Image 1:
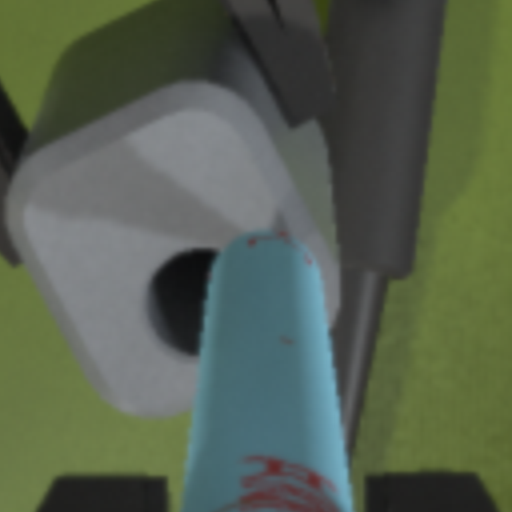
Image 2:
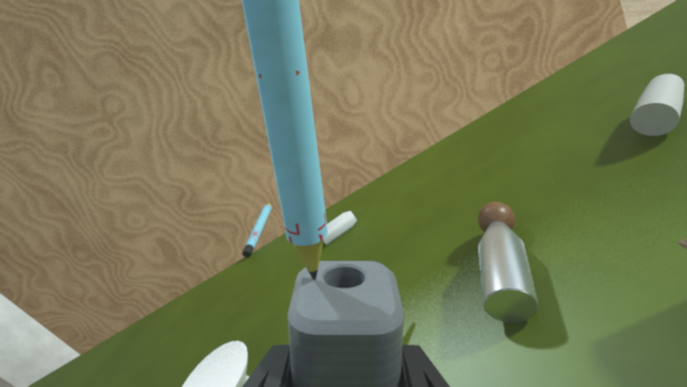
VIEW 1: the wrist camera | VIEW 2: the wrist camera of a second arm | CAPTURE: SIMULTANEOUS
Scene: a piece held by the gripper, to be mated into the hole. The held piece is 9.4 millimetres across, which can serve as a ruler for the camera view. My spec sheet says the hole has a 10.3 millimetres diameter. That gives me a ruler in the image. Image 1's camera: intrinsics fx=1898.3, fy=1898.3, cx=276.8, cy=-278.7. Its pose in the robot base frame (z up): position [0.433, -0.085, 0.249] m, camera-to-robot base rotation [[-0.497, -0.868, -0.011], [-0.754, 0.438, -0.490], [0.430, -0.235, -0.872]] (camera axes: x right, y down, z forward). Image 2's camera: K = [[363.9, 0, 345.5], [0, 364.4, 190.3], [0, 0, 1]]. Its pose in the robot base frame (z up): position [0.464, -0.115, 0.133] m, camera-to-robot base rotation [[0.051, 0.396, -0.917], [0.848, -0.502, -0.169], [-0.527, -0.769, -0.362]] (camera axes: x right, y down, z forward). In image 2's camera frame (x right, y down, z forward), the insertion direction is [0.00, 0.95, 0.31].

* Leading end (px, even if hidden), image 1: (264, 253)
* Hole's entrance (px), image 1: (202, 305)
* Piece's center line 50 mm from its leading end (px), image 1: (265, 417)
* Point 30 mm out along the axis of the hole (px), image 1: (189, 472)
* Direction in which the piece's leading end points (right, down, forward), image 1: [-0.01, 0.07, 1.00]
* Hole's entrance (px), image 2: (344, 275)
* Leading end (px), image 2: (314, 278)
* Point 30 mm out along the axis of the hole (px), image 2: (344, 157)
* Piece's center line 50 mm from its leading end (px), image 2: (280, 63)
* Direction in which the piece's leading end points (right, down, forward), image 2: [0.08, 0.88, 0.46]
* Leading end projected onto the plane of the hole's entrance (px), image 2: (314, 279)
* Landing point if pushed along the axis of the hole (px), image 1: (264, 252)
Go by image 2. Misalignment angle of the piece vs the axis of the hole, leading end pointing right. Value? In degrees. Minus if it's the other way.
5
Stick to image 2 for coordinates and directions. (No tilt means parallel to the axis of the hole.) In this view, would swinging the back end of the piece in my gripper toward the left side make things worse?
Yes
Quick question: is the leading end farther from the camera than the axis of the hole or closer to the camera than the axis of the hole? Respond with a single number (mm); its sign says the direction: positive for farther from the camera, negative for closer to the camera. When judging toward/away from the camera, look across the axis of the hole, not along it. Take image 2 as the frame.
-1.4
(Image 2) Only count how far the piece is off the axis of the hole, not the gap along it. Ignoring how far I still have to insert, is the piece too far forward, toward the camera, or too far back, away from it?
It's too far forward.
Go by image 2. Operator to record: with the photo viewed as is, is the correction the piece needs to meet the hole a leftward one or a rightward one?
Rightward
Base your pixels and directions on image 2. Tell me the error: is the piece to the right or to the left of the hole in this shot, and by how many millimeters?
To the left, 7.4 millimeters
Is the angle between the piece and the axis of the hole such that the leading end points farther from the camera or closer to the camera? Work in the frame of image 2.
Farther
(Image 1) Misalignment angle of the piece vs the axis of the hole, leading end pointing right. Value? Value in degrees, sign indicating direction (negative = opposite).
0
